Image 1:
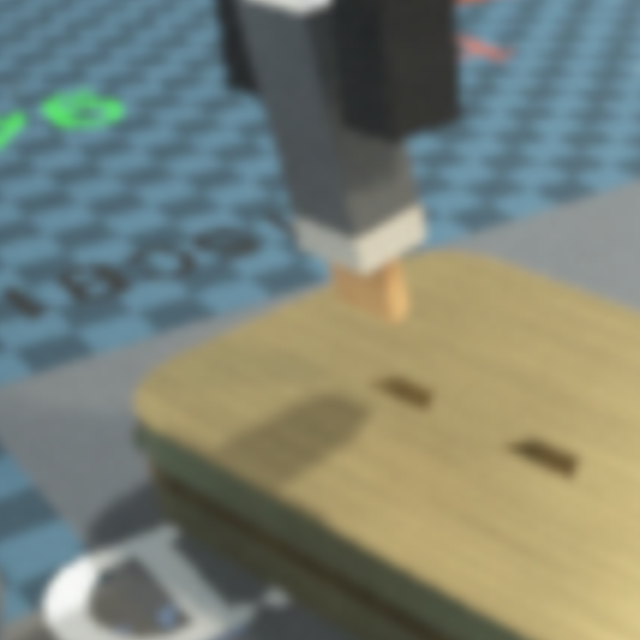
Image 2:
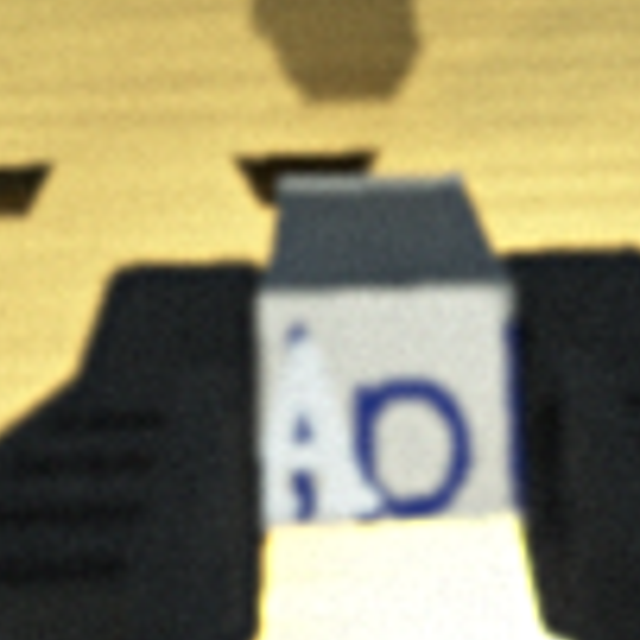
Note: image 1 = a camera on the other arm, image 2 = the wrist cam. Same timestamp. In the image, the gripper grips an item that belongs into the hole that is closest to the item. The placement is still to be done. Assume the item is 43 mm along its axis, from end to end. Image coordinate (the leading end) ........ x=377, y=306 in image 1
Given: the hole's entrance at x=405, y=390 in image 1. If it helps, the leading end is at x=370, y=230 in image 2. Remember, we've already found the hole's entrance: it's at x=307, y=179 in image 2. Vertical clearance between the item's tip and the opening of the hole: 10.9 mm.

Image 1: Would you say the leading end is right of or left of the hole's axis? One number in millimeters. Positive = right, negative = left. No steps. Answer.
-2

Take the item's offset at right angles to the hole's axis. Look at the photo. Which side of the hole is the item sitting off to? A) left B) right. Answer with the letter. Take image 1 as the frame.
A

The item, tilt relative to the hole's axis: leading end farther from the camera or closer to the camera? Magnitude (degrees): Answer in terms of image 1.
Farther, 4 degrees

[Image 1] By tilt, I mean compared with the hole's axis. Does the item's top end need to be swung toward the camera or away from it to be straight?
The top end needs to be swung away from the camera.

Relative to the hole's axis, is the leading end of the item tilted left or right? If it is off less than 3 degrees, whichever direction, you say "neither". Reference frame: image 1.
Right

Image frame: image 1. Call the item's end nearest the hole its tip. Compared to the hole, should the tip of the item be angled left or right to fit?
Left.

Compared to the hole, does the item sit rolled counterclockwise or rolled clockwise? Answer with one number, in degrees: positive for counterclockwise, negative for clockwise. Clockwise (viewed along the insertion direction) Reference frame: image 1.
0

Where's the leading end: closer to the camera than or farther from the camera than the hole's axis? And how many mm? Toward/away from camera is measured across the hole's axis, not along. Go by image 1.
Farther, 4 mm

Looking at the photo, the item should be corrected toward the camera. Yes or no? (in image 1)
Yes
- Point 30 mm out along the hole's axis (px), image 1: x=380, y=182
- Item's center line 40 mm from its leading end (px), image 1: x=310, y=13
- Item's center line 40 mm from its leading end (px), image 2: x=389, y=389
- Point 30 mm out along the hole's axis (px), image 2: x=300, y=314
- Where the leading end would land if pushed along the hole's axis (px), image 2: x=367, y=187
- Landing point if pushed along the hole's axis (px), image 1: x=386, y=377

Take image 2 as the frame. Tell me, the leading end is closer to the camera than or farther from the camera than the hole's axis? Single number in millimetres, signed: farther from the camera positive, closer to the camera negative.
+1

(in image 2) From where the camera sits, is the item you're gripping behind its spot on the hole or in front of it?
Behind

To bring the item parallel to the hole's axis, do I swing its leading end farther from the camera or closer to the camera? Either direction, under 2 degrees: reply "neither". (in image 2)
Closer
